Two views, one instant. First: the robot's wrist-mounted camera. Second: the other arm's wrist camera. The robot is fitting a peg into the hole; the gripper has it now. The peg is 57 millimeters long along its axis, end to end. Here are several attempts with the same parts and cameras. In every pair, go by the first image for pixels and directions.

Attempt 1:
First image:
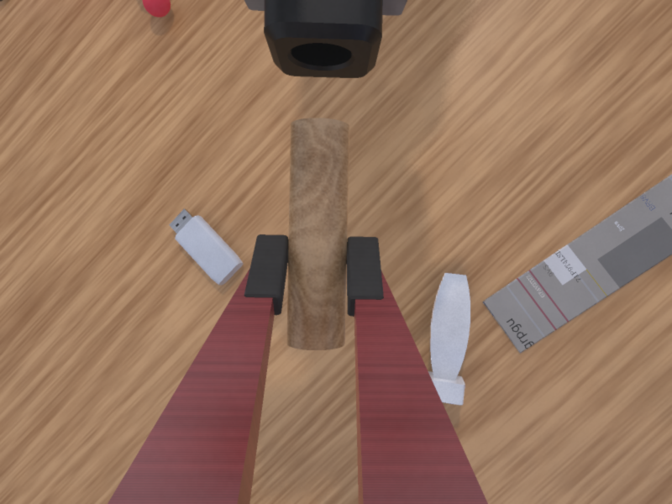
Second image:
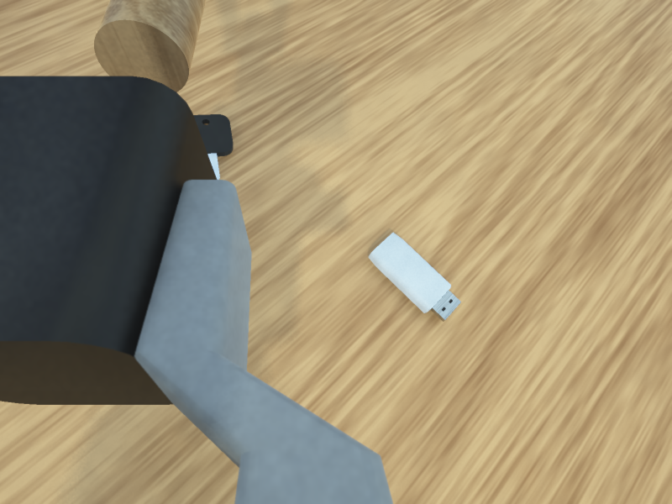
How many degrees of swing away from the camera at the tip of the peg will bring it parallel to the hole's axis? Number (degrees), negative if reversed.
0

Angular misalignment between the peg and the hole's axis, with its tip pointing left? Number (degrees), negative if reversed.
0

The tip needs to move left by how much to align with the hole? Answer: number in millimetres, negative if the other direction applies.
0.0

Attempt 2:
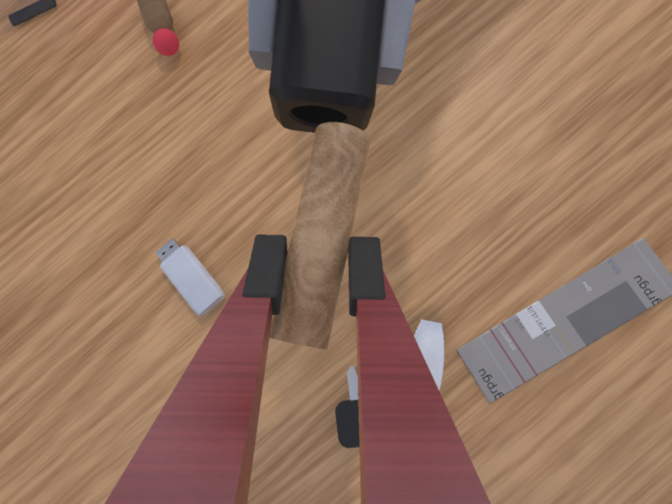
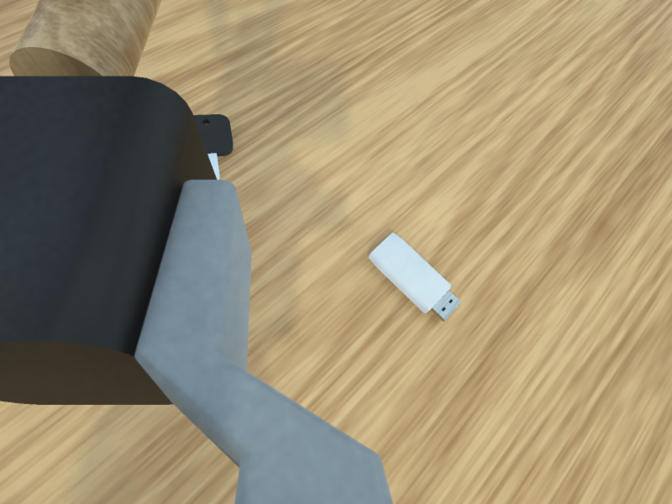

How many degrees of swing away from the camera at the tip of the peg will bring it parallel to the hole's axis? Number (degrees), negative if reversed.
-7

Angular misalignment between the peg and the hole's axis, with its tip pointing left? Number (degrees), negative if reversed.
-7

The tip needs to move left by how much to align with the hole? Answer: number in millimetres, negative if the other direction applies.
7.3

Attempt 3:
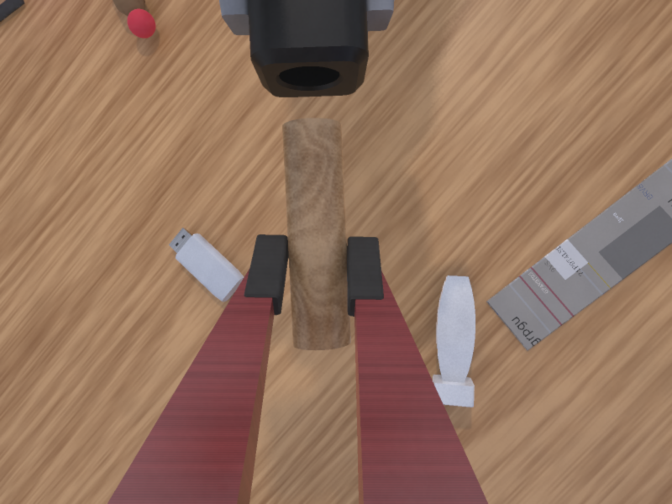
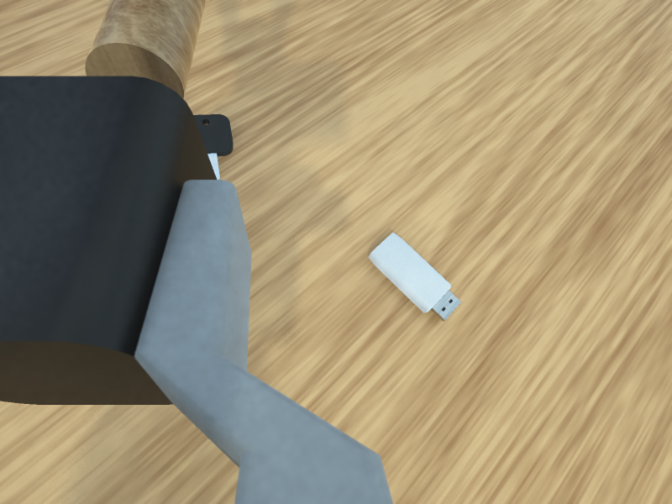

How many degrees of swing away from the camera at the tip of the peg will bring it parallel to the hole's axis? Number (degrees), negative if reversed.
0

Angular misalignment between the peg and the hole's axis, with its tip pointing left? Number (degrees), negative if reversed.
0

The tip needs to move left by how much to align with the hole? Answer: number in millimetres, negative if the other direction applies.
0.0

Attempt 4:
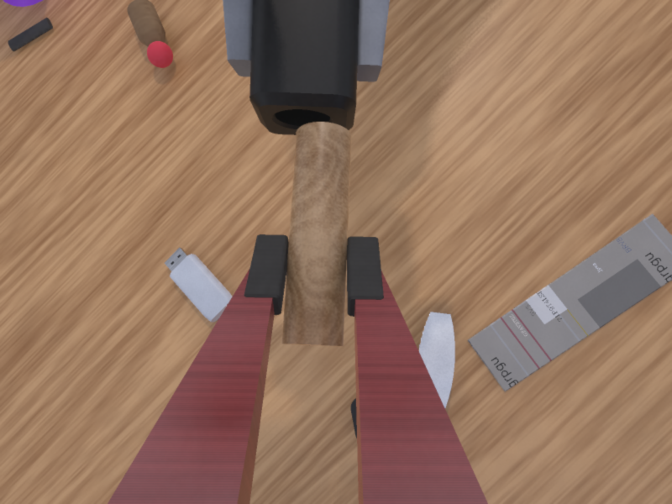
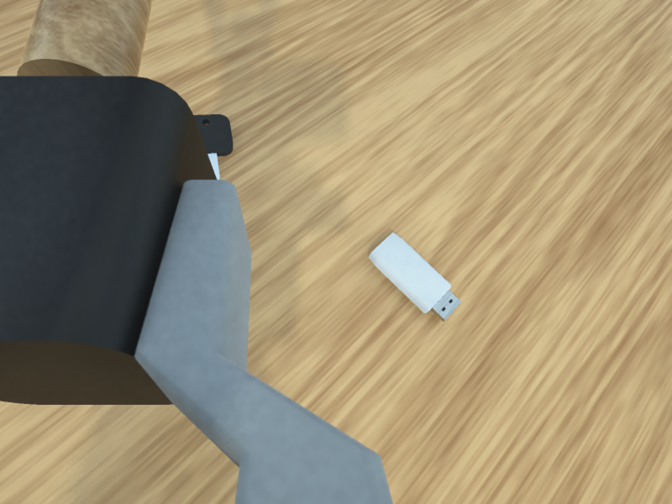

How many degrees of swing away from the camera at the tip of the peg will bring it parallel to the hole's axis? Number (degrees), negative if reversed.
-10

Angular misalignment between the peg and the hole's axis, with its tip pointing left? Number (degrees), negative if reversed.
-2

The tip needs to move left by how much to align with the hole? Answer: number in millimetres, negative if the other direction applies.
6.1

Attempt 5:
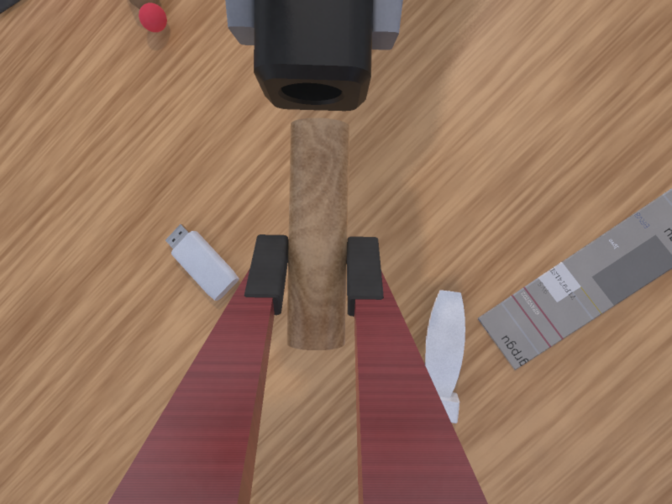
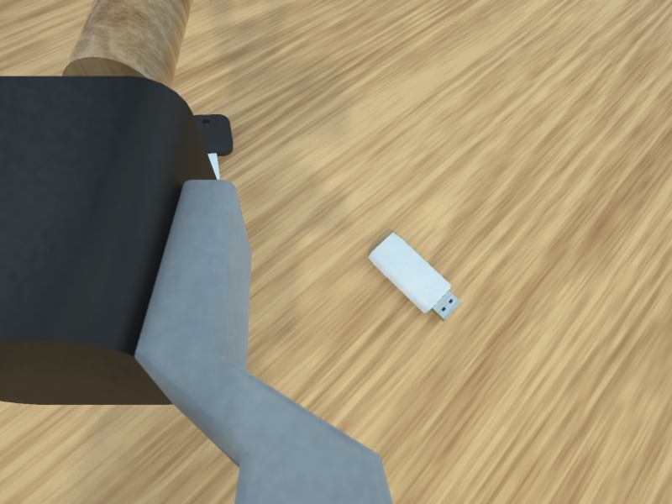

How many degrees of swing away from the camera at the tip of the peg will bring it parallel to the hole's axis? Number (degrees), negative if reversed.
0

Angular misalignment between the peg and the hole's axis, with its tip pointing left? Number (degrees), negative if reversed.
0

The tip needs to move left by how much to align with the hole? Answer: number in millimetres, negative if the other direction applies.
2.4

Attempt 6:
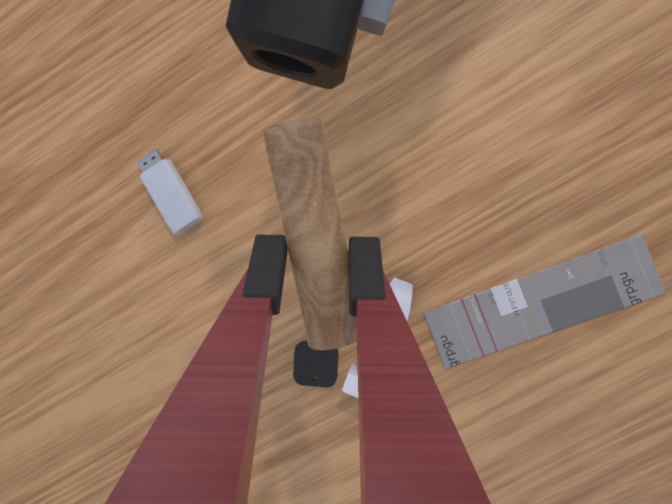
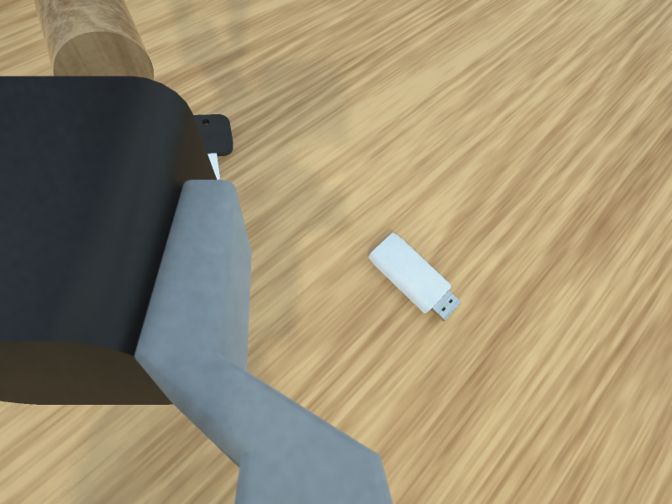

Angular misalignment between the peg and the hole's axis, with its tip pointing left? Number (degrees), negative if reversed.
26

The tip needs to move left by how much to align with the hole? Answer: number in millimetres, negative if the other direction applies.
5.2
